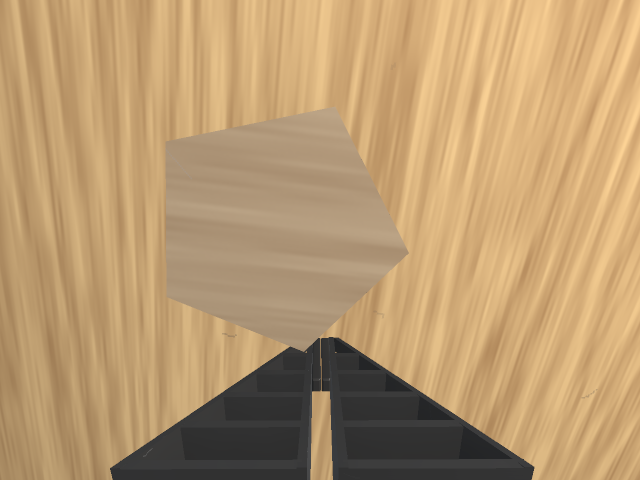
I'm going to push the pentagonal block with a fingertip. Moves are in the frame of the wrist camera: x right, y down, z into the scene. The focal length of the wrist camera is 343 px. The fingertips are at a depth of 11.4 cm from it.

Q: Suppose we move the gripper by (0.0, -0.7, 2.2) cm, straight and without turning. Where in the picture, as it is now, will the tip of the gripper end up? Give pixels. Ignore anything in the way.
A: (320, 309)

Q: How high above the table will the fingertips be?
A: -1.2 cm

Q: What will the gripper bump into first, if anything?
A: The table
